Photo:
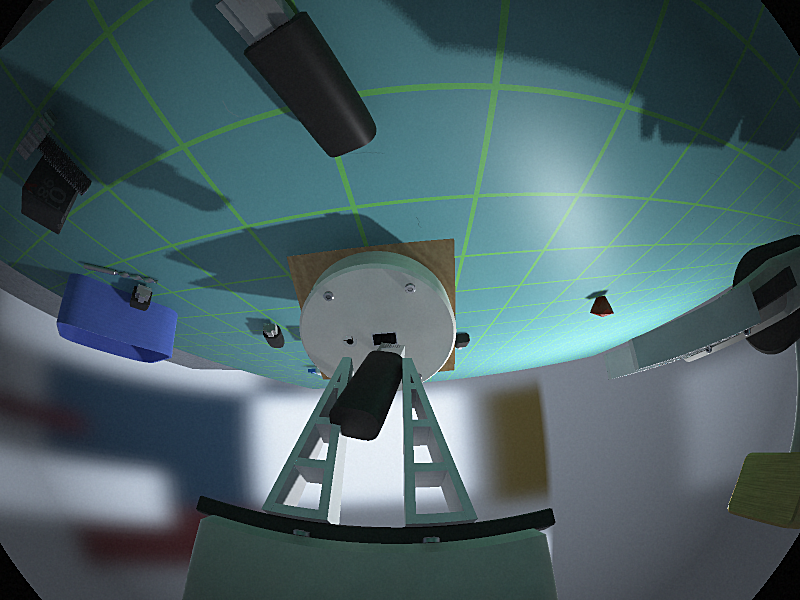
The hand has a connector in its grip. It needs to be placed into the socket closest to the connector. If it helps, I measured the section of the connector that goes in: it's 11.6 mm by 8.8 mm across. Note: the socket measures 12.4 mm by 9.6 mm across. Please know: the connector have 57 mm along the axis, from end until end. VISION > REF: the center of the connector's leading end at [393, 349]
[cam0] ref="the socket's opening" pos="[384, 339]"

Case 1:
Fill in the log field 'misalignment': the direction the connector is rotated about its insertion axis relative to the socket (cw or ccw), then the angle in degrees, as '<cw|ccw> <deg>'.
cw 6
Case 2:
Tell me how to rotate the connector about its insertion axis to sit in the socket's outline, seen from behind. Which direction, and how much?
Counterclockwise, 6 degrees
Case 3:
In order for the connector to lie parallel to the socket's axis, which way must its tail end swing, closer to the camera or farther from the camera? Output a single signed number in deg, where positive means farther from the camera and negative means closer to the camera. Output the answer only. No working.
11
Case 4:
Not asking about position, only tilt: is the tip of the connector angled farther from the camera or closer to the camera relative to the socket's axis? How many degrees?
11 deg farther
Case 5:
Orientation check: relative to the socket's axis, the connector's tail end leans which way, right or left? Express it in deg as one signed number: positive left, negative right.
13
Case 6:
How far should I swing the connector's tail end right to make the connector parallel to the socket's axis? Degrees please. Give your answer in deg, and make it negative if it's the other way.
13
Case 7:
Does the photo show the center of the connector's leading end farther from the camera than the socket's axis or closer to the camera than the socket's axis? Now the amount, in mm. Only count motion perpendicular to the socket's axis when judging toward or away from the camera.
4 mm closer
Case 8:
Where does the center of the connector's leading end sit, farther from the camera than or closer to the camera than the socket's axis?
closer
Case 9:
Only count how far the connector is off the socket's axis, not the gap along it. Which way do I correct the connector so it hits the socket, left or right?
left
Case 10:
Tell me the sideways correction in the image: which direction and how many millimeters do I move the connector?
Left, 5 mm
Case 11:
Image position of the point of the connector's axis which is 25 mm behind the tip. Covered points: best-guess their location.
[379, 375]
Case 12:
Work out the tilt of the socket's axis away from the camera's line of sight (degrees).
36
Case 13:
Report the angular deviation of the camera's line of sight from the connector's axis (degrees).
29
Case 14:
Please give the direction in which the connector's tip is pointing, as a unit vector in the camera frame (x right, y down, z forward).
[0.22, -0.26, 0.94]
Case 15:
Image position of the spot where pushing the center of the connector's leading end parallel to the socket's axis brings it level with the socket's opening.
[393, 333]
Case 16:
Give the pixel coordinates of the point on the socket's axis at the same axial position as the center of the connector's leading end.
[383, 355]
